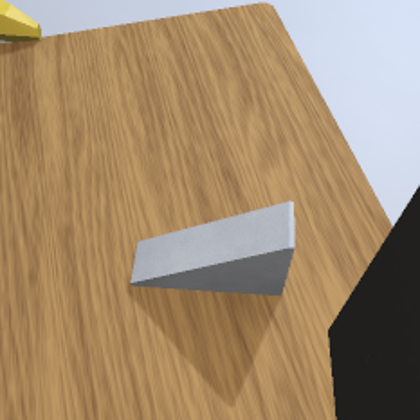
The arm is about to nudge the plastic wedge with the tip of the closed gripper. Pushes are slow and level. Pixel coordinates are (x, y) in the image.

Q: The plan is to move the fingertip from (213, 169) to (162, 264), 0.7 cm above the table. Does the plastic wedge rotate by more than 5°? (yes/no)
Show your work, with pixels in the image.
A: In the image, it goes mostly down.
The center of mass is at (230, 255). Projected to the push's height, it's at (229, 264).
The push's line passes left of the center of mass.
Pushing down, left of the center of mass, turns it counterclockwise.
Answer: yes
